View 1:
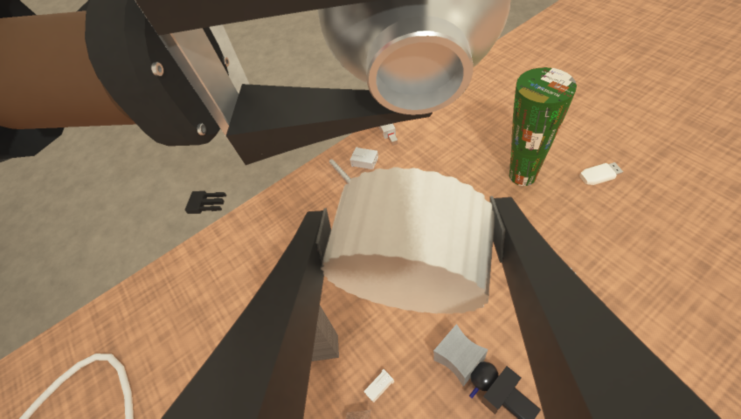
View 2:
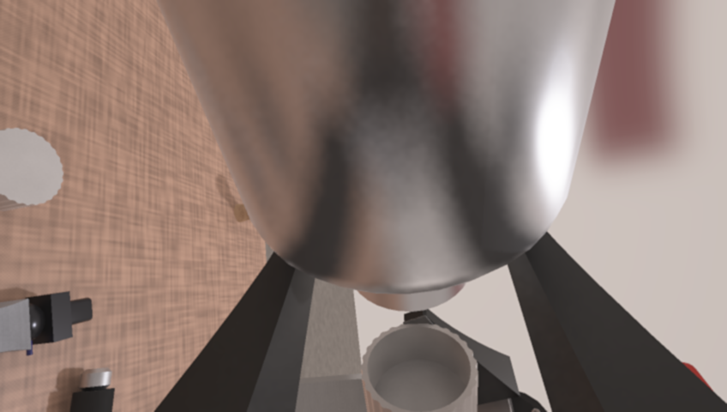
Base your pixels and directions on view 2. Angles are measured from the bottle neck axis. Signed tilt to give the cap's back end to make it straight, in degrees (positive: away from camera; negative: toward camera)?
+13°

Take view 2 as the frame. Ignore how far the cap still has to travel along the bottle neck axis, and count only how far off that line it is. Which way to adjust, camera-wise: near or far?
Far.

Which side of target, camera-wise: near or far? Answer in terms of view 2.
Near.

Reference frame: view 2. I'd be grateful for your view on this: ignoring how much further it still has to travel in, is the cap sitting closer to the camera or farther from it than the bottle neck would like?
closer
